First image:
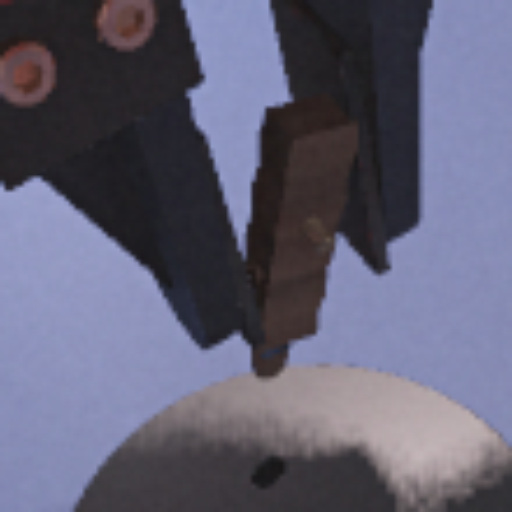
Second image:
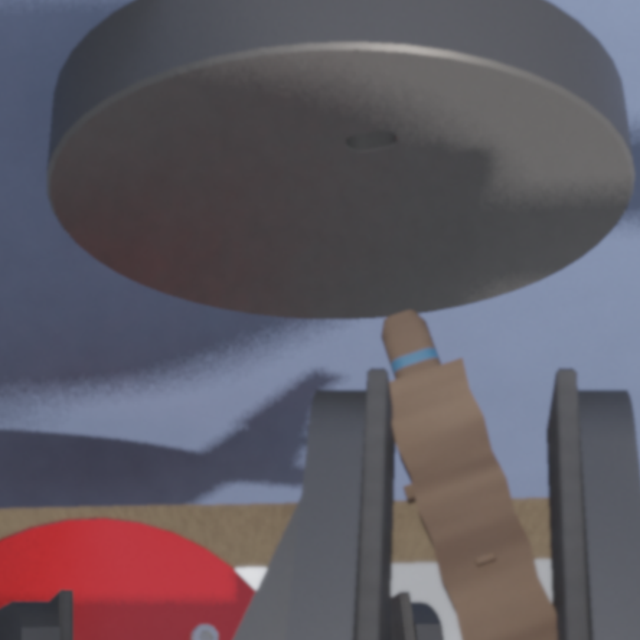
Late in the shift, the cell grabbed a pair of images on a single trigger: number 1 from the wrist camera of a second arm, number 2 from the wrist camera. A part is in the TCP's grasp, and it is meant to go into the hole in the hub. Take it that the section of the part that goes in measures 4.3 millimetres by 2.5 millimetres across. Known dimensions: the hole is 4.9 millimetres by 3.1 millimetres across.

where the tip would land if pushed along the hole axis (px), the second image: [391, 140]
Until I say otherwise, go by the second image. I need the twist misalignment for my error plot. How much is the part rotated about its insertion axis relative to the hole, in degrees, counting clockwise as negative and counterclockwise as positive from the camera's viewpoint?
-15°
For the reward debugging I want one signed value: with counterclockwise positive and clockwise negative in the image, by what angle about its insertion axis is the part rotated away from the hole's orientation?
-15°
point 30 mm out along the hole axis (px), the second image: [381, 446]
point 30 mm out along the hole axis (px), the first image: [237, 307]
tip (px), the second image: [399, 316]
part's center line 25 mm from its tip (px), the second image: [492, 585]
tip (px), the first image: [267, 372]
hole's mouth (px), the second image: [371, 141]
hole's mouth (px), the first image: [269, 471]
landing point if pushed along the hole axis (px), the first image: [282, 464]
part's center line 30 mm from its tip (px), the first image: [310, 131]
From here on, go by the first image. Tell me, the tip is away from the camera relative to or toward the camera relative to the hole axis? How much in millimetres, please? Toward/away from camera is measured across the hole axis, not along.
away, 0.7 mm
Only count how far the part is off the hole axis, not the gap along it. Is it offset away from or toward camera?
Away
